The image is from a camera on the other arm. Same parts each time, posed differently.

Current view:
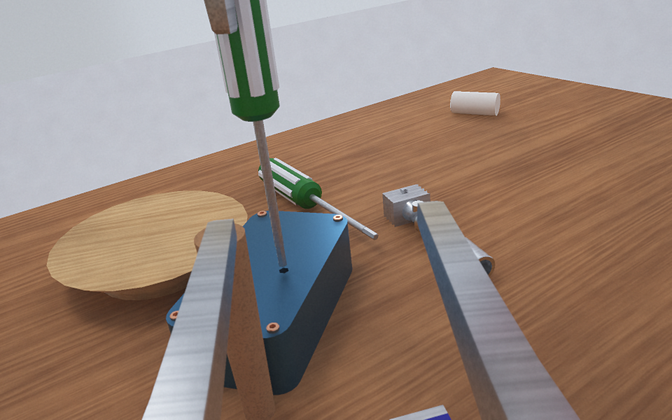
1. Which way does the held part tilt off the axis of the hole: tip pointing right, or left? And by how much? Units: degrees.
0 degrees
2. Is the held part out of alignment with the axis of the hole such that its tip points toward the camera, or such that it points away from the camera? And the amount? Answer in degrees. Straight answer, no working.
0 degrees
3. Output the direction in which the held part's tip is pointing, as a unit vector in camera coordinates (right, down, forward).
[0.10, 0.88, 0.47]

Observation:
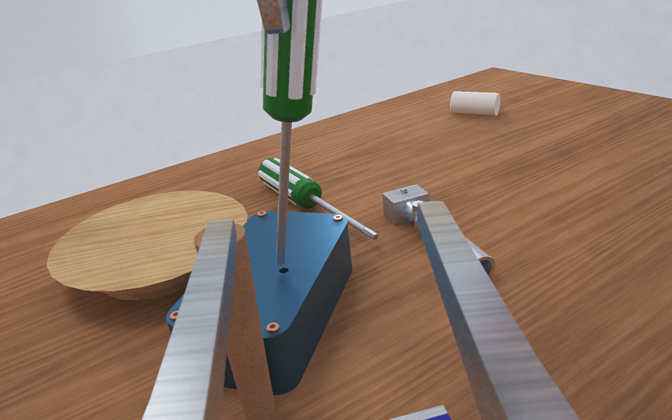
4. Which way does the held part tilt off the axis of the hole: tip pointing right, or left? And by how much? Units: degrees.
Left, 10 degrees
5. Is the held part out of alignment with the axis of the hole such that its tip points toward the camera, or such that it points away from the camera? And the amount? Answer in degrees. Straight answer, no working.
Away, 5 degrees
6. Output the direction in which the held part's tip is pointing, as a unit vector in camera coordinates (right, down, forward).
[-0.09, 0.86, 0.51]

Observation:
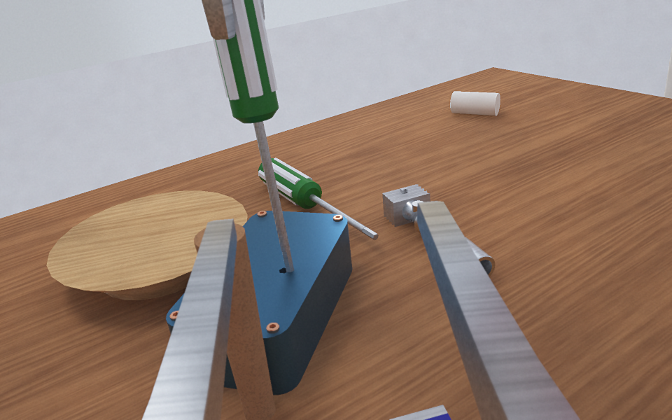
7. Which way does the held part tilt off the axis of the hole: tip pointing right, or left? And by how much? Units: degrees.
Right, 2 degrees
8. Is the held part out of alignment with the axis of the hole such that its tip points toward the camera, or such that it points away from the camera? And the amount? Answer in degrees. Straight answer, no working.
Toward, 6 degrees
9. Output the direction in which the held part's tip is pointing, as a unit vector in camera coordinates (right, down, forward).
[0.16, 0.92, 0.37]

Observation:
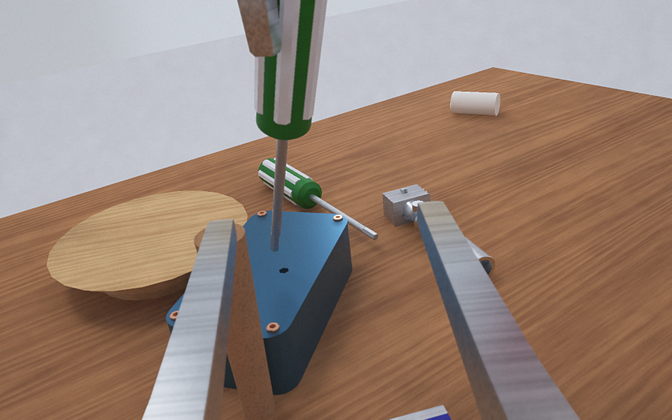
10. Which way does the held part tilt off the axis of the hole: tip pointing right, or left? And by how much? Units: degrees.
Left, 8 degrees
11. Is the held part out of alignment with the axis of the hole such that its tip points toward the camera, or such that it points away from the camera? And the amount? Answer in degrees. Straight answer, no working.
Away, 24 degrees
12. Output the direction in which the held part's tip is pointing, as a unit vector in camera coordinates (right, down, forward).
[-0.12, 0.64, 0.76]

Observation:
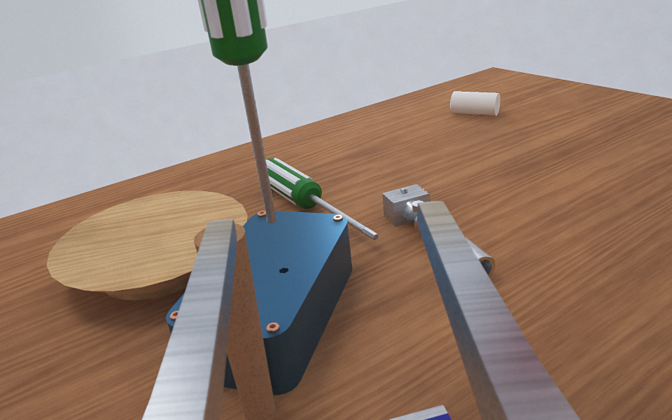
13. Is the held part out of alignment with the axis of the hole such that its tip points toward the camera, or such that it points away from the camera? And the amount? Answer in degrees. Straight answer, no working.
Away, 8 degrees
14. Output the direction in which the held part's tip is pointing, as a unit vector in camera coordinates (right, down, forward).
[0.08, 0.81, 0.59]
